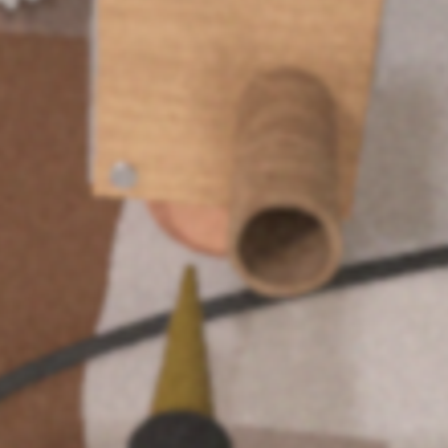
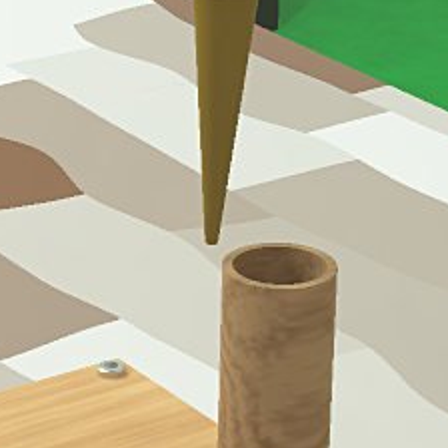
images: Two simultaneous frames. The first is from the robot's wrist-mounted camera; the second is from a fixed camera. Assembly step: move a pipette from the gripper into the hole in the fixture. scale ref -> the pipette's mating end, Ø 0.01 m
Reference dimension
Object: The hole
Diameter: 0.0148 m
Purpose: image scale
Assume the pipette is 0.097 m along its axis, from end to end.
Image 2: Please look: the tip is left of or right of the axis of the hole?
Left
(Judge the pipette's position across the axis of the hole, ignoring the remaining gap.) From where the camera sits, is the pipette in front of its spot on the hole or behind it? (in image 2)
in front
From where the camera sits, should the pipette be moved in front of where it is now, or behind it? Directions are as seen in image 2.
behind
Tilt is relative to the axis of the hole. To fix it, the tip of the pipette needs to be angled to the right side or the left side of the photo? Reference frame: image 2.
It needs to be angled to the right side.
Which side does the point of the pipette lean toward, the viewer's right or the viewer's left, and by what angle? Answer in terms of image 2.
The viewer's left, 2°
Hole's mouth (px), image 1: (284, 247)
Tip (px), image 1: (190, 269)
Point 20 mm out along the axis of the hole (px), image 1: (282, 319)
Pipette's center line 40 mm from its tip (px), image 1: (181, 439)
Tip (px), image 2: (211, 242)
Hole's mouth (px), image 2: (279, 265)
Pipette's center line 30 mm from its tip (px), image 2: (222, 54)
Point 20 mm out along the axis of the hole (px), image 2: (284, 145)
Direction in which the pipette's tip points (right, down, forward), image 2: [-0.03, 0.92, 0.39]
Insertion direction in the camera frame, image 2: [0.00, 0.92, 0.40]
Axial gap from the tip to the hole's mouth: 7.5 mm
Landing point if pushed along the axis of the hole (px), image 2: (210, 287)
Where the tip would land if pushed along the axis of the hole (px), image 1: (193, 243)
